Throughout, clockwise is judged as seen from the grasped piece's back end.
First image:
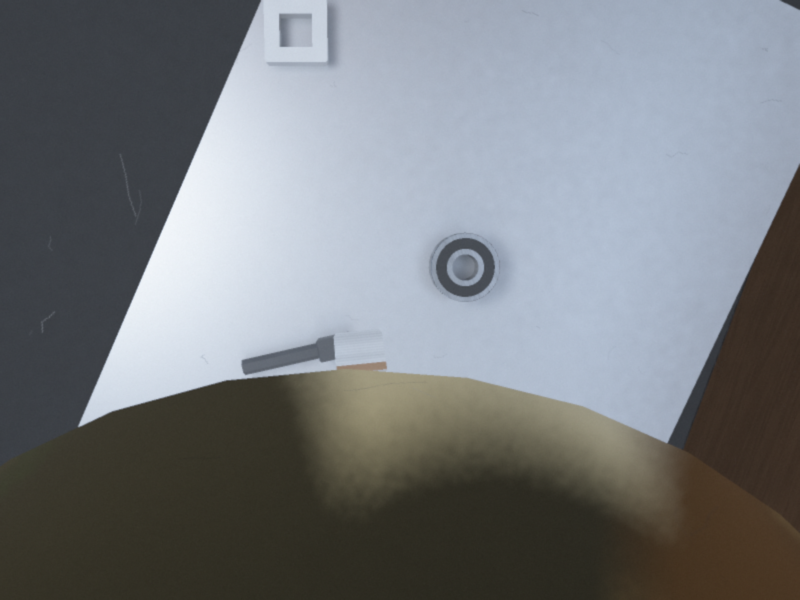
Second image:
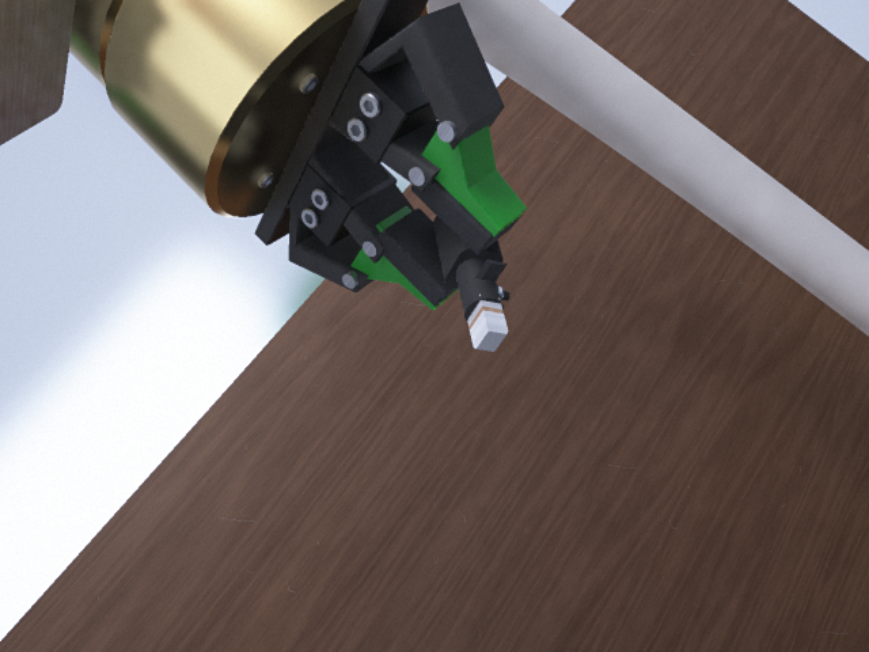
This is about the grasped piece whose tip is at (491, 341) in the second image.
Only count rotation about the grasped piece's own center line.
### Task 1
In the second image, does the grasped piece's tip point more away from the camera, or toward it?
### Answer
Toward
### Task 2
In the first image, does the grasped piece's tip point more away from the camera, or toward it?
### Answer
Away
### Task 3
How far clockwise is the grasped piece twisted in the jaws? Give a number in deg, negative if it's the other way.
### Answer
2.7
